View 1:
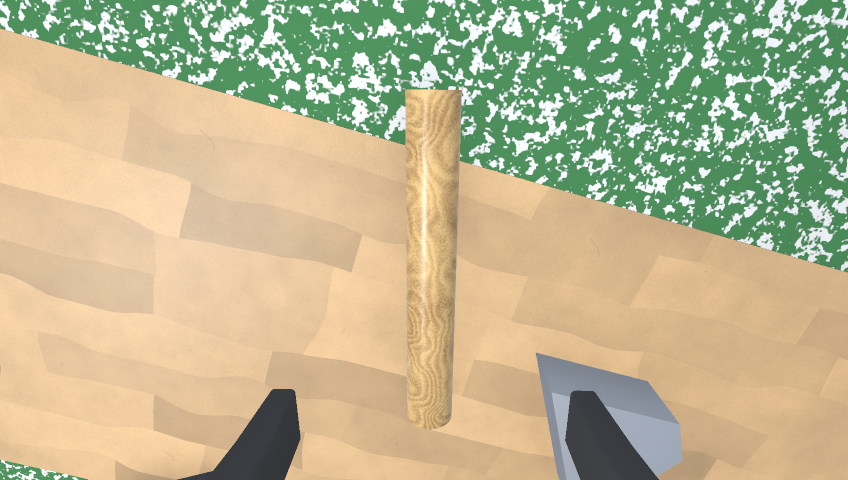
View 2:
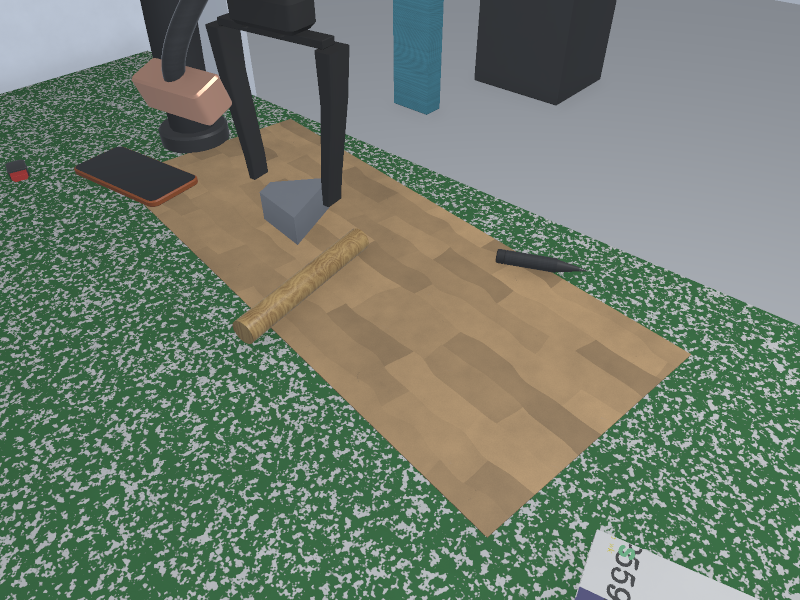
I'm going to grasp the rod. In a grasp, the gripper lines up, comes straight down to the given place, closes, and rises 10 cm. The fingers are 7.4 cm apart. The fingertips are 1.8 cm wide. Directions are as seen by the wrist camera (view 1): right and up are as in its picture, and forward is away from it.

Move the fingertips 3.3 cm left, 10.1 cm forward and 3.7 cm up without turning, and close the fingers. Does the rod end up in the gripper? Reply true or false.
false

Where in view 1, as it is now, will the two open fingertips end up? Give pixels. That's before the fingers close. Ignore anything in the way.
[289, 263] and [437, 263]

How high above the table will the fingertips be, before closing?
0.7 cm
